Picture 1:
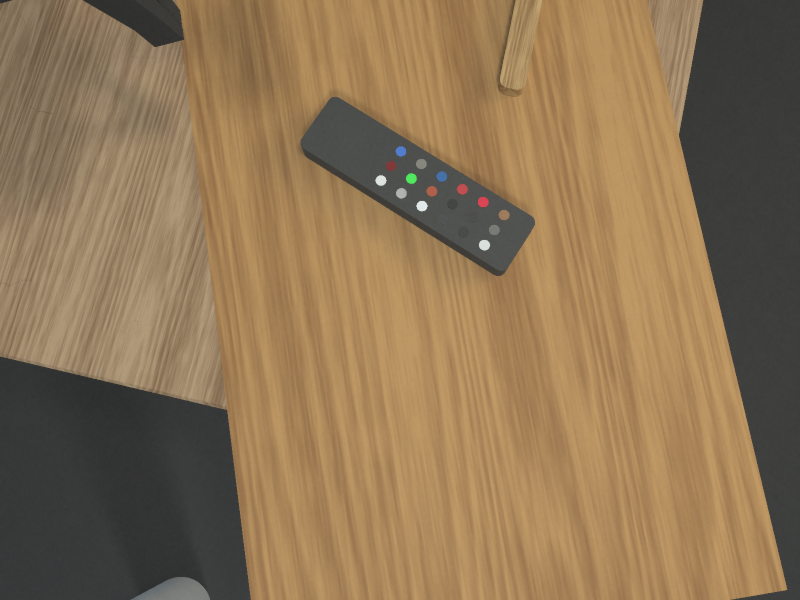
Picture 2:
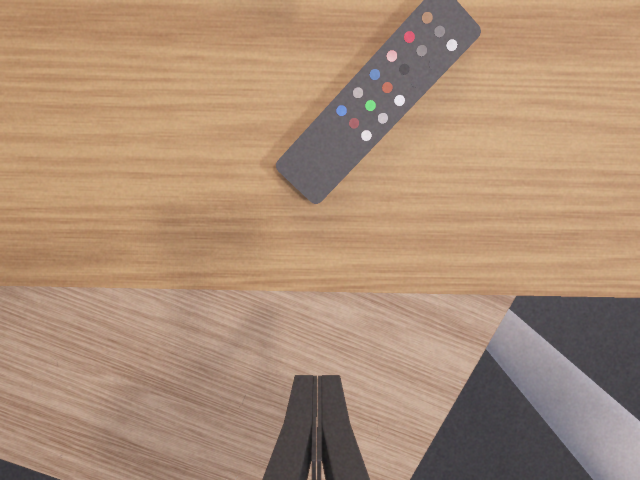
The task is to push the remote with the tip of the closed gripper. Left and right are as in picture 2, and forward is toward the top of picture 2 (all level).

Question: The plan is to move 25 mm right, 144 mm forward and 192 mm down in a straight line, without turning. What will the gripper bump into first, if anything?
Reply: The remote
